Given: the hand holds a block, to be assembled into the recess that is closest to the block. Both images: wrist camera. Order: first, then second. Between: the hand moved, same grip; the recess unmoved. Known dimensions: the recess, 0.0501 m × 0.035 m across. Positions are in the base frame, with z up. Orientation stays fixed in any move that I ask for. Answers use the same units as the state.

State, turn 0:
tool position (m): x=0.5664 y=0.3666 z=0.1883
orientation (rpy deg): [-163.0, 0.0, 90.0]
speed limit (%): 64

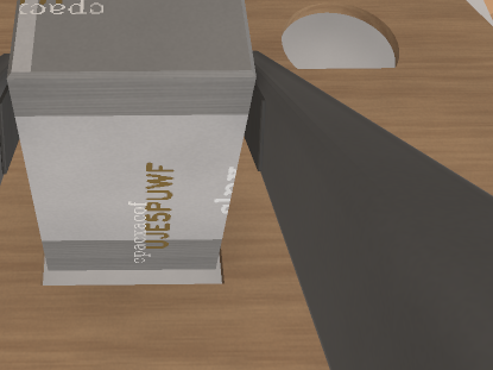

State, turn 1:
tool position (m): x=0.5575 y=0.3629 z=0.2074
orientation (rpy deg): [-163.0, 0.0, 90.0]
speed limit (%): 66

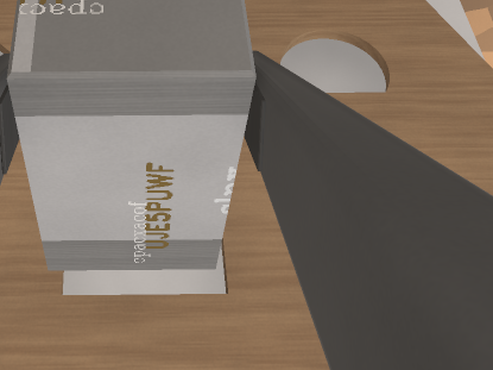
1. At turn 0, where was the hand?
x=0.5664 y=0.3666 z=0.1883
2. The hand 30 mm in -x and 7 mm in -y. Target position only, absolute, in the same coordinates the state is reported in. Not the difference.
x=0.5275 y=0.3559 z=0.2074
